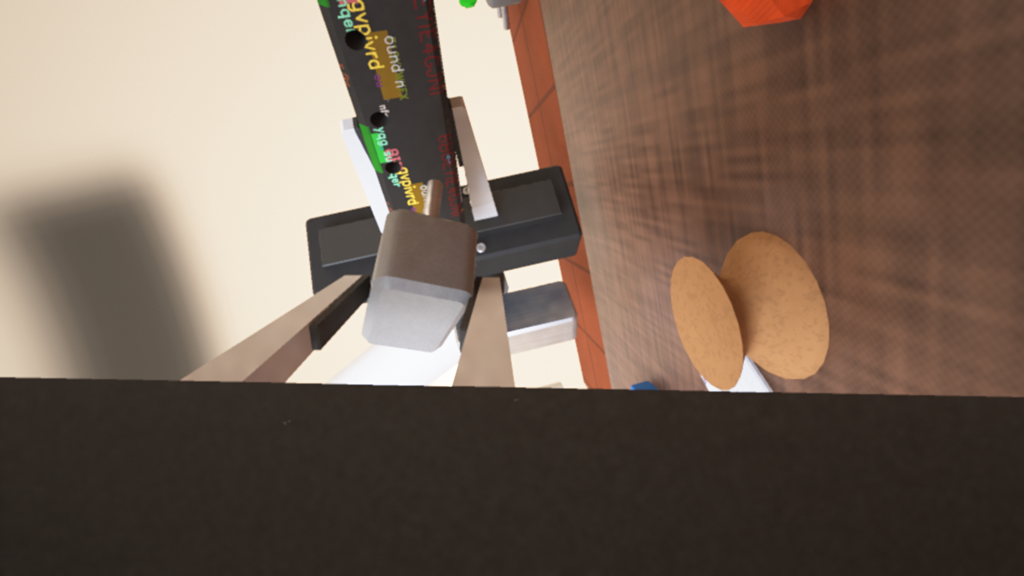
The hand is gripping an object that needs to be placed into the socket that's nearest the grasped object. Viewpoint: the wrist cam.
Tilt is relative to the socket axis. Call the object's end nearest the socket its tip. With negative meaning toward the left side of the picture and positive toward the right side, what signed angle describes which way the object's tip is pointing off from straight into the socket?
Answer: +14.6°

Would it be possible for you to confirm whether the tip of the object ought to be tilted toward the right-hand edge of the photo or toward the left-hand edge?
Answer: It ought to be tilted toward the left-hand edge.

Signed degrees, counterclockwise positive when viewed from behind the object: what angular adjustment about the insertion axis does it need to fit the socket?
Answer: +20.8

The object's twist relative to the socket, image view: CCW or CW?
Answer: CW

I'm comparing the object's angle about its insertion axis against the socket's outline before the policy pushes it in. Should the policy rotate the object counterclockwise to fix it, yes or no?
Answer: Yes.

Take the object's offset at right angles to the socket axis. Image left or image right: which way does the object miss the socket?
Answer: Image right

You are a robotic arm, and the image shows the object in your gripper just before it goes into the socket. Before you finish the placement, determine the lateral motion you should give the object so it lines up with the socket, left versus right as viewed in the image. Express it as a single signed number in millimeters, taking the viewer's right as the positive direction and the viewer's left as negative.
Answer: -9.6 mm

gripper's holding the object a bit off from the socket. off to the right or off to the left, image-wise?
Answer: to the right

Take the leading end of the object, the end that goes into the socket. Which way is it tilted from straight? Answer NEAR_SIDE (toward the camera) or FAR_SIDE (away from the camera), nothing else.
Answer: NEAR_SIDE

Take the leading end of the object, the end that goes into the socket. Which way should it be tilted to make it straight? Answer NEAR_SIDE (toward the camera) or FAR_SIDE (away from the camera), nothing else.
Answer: FAR_SIDE

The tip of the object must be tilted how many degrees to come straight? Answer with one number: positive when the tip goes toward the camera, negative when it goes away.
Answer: -5.2°

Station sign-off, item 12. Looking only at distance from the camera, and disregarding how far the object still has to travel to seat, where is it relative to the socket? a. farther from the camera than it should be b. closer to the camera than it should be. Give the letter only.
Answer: a

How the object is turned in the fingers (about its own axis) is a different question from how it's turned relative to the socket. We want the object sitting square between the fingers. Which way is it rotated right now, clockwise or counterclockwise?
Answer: Right now it's rotated clockwise, by 21.1°.

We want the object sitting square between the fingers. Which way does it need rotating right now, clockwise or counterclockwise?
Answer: It needs rotating counterclockwise, by 21.1°.

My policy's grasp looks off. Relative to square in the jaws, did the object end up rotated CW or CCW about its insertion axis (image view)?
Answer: CW
